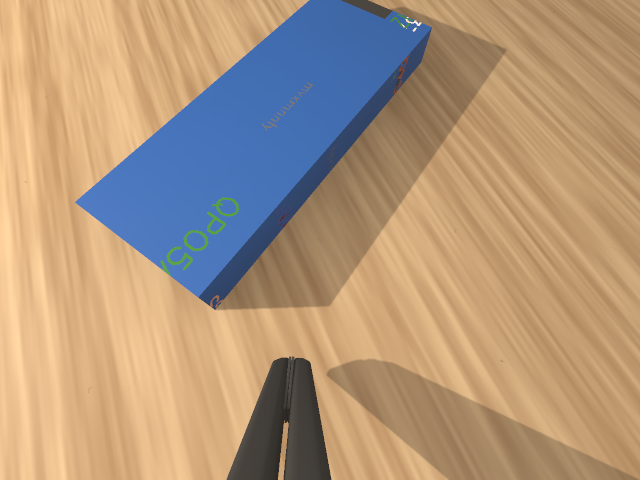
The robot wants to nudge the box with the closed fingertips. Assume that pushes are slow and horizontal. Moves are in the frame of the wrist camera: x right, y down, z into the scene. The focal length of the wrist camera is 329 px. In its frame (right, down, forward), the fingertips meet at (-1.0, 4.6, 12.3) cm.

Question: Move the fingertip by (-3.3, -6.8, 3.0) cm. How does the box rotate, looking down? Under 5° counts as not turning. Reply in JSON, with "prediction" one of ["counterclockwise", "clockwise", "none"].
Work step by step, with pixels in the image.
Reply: The push goes from (292, 363) to (227, 193).
In the image, it goes mostly up.
The center of mass is at (281, 118).
The push's line passes left of the center of mass.
Pushing up, left of the center of mass, turns it clockwise.
Answer: {"prediction": "clockwise"}
